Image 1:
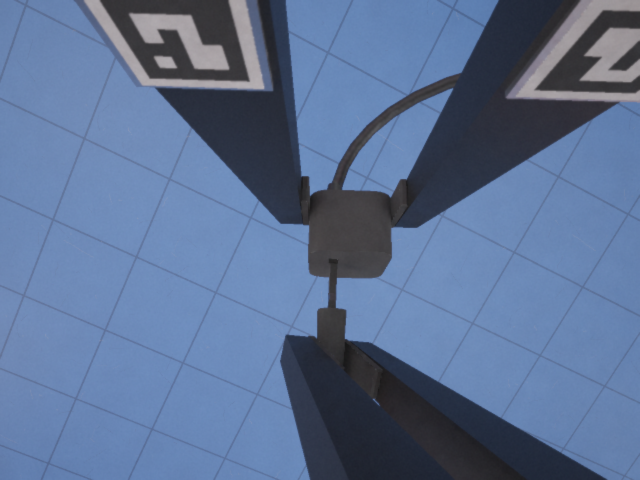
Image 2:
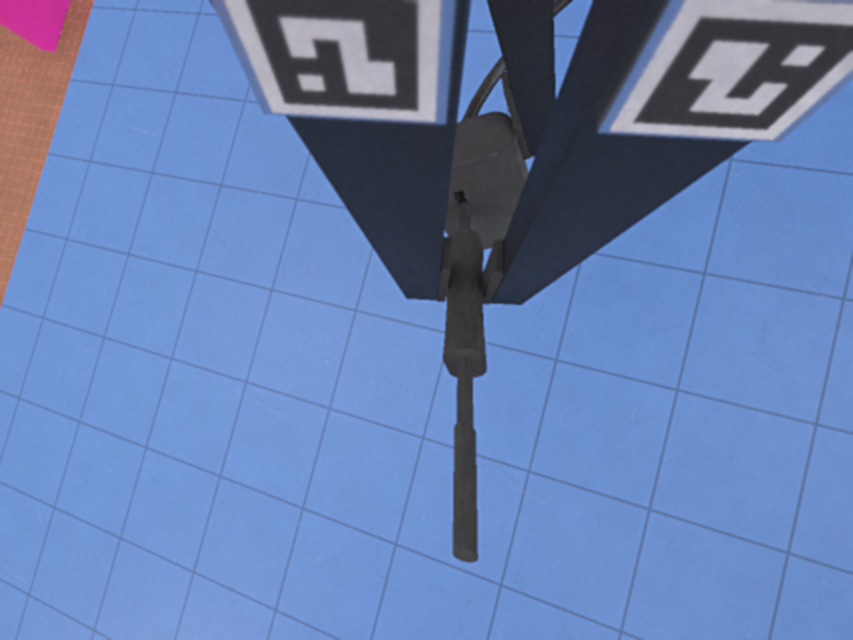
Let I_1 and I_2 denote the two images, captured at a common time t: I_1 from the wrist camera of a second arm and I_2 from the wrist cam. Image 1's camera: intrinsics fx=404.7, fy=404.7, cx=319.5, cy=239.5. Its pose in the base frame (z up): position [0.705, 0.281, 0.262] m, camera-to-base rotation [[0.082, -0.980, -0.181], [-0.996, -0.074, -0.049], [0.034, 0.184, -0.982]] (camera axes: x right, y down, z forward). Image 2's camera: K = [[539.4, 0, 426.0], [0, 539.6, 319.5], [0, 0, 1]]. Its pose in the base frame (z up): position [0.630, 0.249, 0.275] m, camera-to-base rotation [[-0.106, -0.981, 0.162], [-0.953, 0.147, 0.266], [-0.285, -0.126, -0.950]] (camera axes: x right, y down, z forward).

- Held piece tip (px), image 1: (333, 264)
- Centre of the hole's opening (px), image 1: (333, 261)
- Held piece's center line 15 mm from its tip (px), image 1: (331, 317)
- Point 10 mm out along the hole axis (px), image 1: (332, 296)
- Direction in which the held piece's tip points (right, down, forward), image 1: [0.05, -0.94, 0.34]
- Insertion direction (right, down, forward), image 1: [0.03, -0.94, 0.34]
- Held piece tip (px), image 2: (465, 208)
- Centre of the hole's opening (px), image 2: (460, 198)
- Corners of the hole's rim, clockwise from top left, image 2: (453, 193), (462, 190), (467, 203), (458, 205)
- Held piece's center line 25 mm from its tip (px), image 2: (465, 284)
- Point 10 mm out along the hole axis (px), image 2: (460, 226)
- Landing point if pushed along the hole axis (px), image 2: (465, 208)
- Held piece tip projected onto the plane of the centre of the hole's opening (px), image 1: (333, 264)
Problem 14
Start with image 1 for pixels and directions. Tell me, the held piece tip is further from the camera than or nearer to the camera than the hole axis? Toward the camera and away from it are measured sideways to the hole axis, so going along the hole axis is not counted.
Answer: Further
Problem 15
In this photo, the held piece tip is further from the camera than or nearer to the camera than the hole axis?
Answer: Further
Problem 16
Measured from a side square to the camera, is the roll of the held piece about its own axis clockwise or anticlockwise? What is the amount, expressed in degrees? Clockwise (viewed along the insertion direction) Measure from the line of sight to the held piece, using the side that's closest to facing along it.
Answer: Can't tell exactly from this view: probably between 27 degrees clockwise and 10 degrees anticlockwise. A closer look or another angle would help.
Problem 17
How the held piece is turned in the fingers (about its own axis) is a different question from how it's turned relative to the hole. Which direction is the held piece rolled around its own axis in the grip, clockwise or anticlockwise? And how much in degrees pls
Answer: 19 degrees anticlockwise
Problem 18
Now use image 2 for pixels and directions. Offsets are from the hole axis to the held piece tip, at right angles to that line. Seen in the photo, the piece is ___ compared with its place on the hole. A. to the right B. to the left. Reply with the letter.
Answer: A
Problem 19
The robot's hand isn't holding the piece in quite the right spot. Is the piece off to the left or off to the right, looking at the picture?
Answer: It's off to the right.
